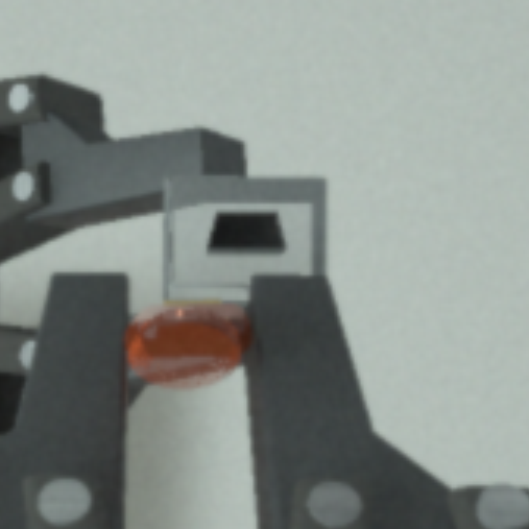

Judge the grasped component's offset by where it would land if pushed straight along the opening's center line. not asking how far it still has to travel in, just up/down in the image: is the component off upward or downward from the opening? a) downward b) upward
a
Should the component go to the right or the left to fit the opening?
It should go to the right.
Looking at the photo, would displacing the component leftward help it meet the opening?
No
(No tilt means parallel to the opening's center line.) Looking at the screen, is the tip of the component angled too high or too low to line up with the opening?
Too high
